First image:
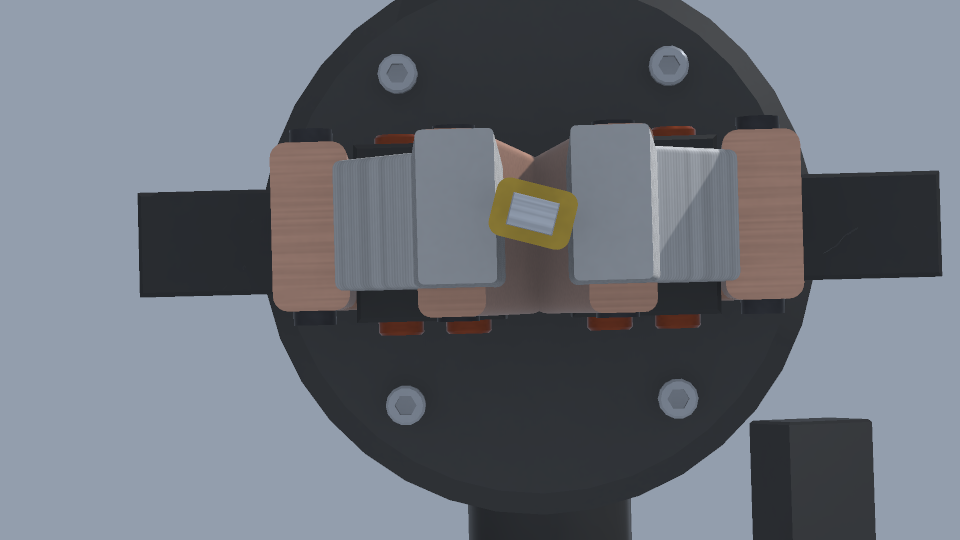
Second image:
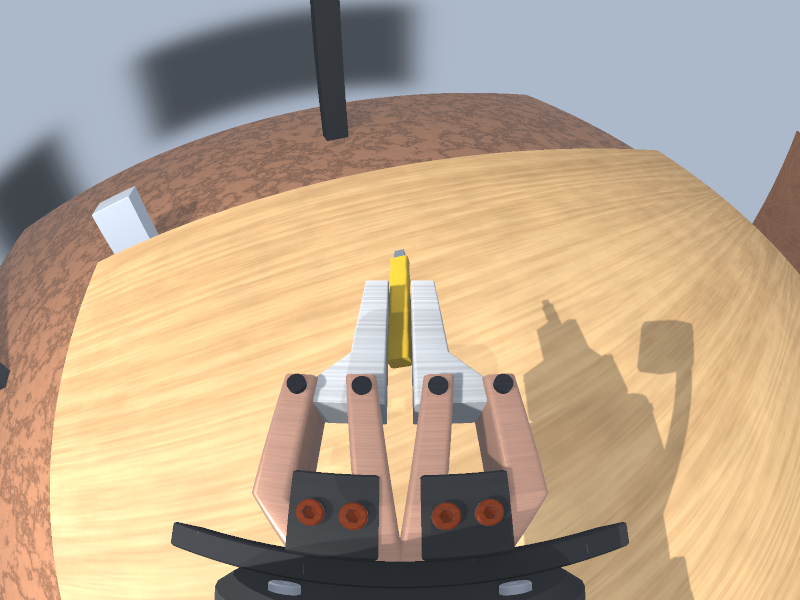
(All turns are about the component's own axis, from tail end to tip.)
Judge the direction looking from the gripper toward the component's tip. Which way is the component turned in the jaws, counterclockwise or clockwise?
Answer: Counterclockwise
